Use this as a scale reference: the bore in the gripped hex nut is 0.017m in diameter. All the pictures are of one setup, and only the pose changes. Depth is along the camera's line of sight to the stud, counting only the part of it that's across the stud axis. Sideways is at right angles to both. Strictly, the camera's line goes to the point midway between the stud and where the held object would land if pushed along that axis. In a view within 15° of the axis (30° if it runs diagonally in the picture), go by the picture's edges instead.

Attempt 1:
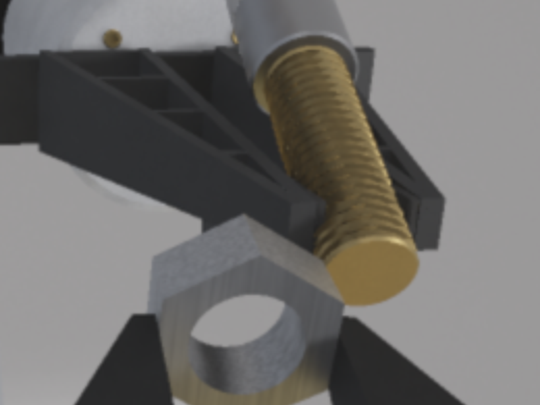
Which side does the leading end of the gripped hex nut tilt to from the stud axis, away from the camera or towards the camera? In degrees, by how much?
15 deg away
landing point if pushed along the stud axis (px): [225, 275]

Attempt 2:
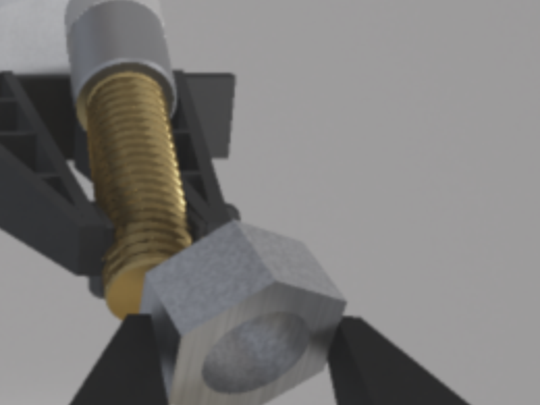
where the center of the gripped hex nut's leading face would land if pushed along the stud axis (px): [211, 266]

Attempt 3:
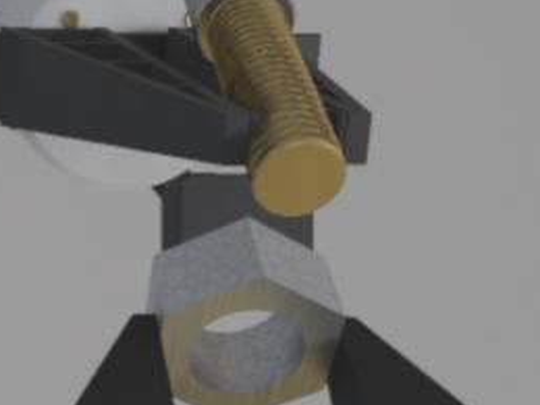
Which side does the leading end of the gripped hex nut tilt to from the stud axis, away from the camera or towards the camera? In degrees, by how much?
0 deg
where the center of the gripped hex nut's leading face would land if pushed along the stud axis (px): [210, 206]

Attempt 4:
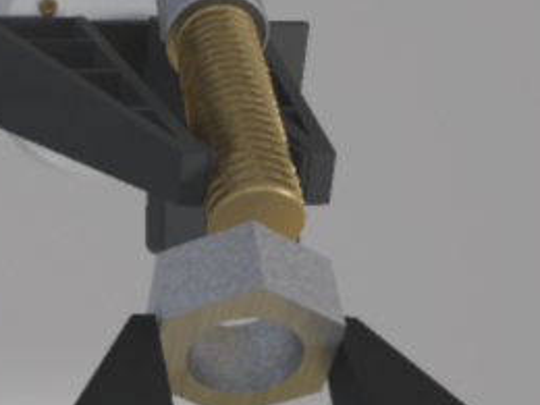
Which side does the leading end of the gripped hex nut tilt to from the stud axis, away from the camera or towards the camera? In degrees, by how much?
1 deg towards
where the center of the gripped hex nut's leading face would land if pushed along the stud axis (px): [224, 236]
